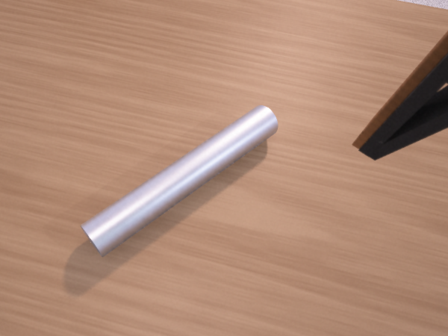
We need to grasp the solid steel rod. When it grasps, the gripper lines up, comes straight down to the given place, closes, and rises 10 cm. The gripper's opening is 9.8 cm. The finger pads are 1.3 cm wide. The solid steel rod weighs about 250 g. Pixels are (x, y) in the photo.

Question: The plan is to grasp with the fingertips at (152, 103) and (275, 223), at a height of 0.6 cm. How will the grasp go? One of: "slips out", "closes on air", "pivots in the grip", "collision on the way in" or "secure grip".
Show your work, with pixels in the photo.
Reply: Way in: clear.
The fingers overlap it by 1.3 cm from their tips.
Width at the pads: 1.8 cm
Once gripped, the pads press on it head-on.
Weight: about 250 g
Center of mass: (185, 175), 1.8 cm horizontally from the middle of where it's gripped
The pads can hold that.
Answer: secure grip
